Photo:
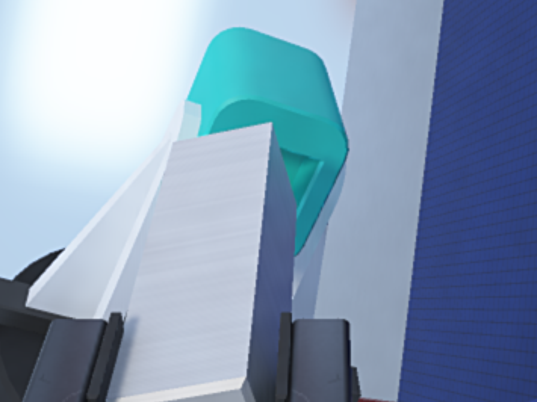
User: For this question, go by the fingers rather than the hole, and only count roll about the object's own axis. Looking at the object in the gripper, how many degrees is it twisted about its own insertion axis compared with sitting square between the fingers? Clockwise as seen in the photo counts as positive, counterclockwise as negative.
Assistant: -13°
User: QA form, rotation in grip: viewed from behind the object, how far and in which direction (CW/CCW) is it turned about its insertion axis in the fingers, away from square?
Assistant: 13° CCW
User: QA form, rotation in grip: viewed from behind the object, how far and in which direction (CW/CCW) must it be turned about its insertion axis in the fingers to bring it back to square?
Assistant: 13° CW
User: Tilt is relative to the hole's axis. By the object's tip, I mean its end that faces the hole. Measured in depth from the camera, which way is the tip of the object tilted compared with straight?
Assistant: Toward the camera
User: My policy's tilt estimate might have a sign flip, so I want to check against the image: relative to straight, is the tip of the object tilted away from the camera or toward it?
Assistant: The tip is tilted toward the camera.
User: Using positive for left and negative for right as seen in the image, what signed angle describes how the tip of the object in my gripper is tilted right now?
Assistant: -7°
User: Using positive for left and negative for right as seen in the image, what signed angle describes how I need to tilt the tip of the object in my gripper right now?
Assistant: 7°
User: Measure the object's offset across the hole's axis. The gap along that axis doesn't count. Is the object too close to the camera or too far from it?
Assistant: Too close
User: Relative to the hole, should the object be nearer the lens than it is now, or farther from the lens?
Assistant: Farther
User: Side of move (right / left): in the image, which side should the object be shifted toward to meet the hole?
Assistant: Right
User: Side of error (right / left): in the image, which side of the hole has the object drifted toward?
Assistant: Left
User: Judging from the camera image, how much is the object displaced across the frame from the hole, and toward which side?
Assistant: 4 mm toward the left
